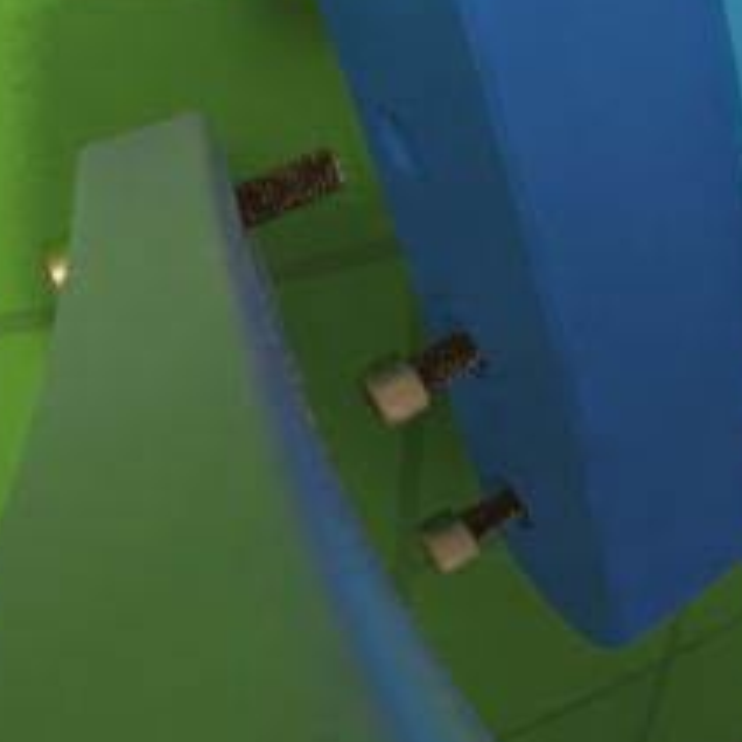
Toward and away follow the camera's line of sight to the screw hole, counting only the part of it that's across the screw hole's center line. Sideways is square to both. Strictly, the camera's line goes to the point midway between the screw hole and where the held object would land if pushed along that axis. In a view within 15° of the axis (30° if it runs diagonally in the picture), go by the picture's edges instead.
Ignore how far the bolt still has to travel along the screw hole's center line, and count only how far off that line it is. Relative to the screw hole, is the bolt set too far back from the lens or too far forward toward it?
Too far forward toward the lens, 3.6 mm.
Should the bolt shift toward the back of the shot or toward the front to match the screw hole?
Toward the back
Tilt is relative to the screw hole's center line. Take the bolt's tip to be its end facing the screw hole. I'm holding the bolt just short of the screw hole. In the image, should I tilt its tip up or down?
Up
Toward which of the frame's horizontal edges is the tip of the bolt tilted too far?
Toward the bottom edge
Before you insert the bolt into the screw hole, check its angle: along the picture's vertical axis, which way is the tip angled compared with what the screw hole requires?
Down
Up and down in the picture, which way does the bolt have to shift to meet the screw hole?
Down
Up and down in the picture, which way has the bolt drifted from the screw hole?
Up
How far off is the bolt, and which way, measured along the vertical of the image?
1.1 mm toward the top
